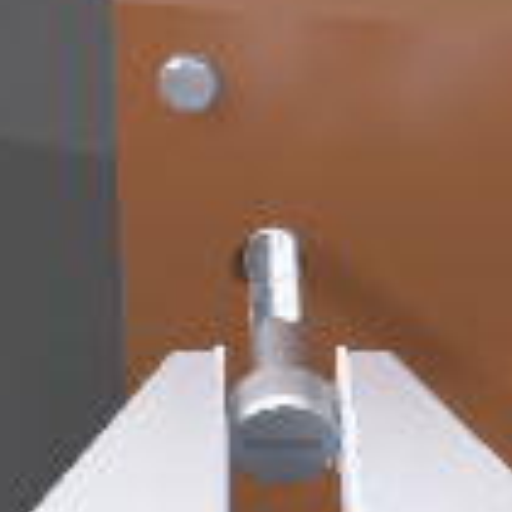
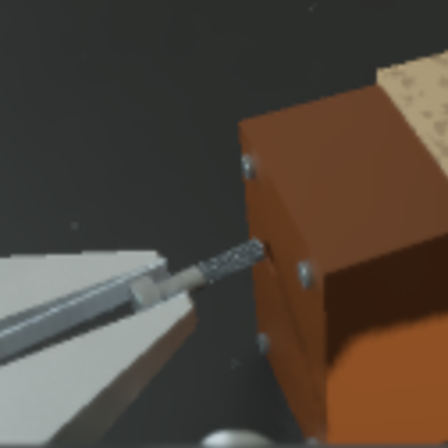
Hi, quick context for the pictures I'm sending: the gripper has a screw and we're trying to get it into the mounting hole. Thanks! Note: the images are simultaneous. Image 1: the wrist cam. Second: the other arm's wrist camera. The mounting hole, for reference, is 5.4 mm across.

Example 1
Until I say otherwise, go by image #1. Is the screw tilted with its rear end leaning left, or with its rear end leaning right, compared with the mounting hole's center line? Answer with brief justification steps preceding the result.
Tip at [273, 248]
20 mm back along its center line: [282, 423]
If it were straight, that would be at [235, 419]
The difference has a component of 47.2 px right
At about 15.27 px/mm, that's 47.2 / 15.27 = 3.1 mm
Its rear end leans asin(3.1 / 20) = 9° that way, so its tip points left
Answer: Right

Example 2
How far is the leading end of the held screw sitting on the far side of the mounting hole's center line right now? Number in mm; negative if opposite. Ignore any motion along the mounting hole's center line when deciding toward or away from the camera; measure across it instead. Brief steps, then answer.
Image #1: tip at [273, 248], mounting hole at [269, 272]
Image #2: tip at [259, 248], mounting hole at [269, 257]
Let g be the gap along the axis, d the offset away from image #1's camera, and s the offset to the right in image #1
s ≈ -0.1 mm
In image #1 it looks -1.8 mm out along the axis: 0.58 g + 0.81 d = -1.8
In image #2 it looks 1.2 mm out along the axis: 0.98 g + 0.17 d - 0.11 s = 1.2
Solving: g = 1.8 mm, d = -3.5 mm
Answer: -3.5
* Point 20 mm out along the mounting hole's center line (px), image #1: [232, 440]
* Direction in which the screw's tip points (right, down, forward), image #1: [0.00, -0.68, 0.74]
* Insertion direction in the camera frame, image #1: [0.15, -0.66, 0.73]
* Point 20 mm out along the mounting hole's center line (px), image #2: [154, 295]
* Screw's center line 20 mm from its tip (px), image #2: [149, 300]
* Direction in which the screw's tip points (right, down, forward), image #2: [0.81, -0.36, 0.46]
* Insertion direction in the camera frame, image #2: [0.89, -0.26, 0.37]
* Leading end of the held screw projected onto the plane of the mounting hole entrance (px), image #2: [269, 245]
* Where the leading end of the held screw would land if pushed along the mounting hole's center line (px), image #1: [275, 234]
